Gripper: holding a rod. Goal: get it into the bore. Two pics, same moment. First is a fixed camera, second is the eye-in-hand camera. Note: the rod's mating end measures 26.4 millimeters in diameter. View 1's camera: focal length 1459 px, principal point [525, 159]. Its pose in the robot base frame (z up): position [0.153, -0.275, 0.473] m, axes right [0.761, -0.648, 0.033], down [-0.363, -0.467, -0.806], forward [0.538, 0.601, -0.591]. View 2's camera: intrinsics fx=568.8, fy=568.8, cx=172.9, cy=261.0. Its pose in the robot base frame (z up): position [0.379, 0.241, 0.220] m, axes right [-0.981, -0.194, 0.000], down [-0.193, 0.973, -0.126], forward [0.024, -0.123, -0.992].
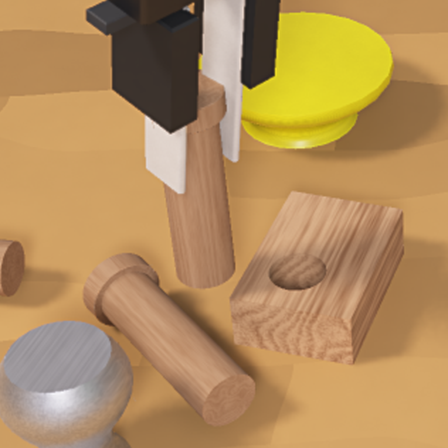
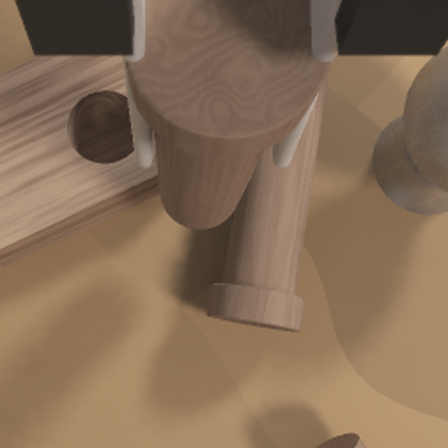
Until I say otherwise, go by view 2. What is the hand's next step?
Shift the rod 29.1 mm left and 28.8 mm to the far side. Then guide it straight in.
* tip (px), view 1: [205, 269]
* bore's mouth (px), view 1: [297, 271]
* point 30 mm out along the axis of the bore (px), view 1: [293, 221]
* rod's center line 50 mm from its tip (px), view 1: [194, 181]
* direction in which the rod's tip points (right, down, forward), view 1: [-0.03, 0.81, 0.59]
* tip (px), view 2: [199, 190]
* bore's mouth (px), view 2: [105, 126]
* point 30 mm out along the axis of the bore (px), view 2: [92, 90]
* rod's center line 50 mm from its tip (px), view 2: [209, 138]
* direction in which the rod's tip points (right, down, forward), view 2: [0.00, 0.13, 0.99]
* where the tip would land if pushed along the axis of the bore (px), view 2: [198, 196]
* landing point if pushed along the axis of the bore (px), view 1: [207, 283]
